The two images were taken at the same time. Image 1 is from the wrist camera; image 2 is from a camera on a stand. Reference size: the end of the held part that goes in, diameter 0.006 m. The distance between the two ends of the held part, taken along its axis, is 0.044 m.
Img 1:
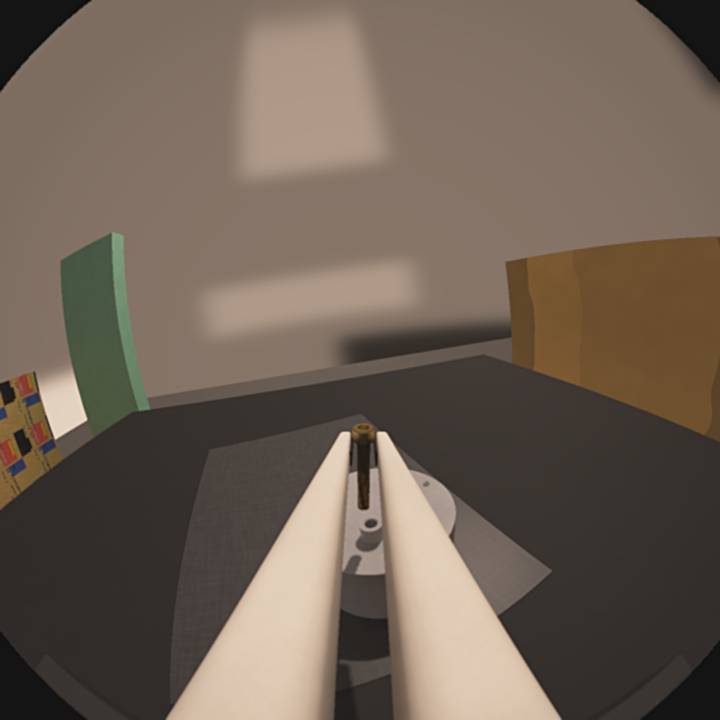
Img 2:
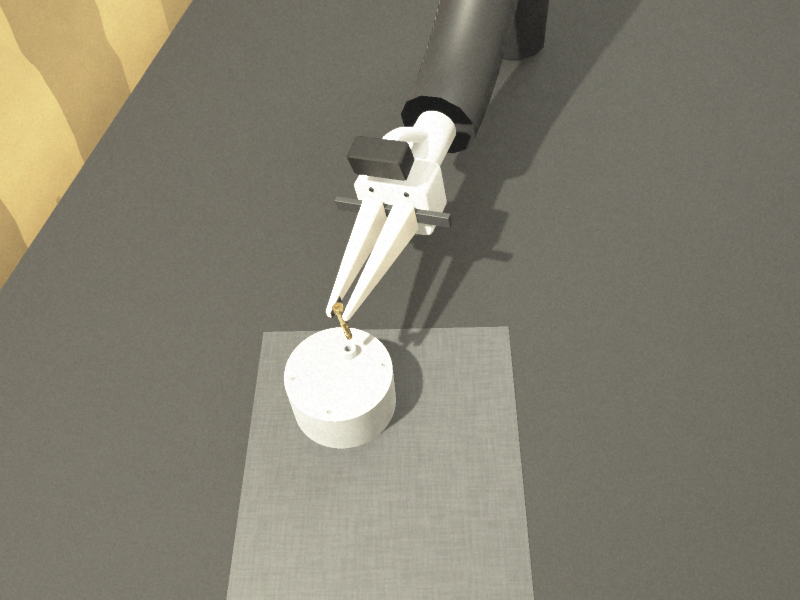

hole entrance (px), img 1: [370, 523]
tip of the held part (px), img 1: [363, 507]
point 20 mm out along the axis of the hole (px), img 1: [365, 494]
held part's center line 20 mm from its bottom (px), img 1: [363, 474]
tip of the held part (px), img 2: [349, 337]
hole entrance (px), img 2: [348, 348]
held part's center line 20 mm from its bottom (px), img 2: [344, 323]
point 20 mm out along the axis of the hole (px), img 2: [345, 335]
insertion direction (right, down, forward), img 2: [0.05, 0.59, 0.80]
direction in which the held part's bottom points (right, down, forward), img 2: [0.18, 0.62, 0.77]
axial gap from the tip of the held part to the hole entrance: 14.3 mm
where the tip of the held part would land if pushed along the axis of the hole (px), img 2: [351, 346]
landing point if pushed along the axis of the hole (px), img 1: [367, 526]
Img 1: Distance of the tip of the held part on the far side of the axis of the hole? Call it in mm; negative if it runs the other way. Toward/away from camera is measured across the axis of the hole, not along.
-2.4
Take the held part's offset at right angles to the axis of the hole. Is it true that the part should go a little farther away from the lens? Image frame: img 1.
Yes
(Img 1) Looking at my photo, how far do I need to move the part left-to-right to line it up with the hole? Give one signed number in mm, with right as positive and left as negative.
+2.0 mm
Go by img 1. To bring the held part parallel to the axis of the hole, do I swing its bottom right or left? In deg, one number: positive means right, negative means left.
8
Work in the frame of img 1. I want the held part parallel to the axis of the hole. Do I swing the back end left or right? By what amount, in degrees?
8° left
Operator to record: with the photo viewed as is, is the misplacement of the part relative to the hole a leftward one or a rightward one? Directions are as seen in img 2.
Rightward
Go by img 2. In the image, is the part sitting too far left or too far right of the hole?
Right
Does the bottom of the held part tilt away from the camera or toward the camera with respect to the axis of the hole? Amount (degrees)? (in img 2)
4° toward
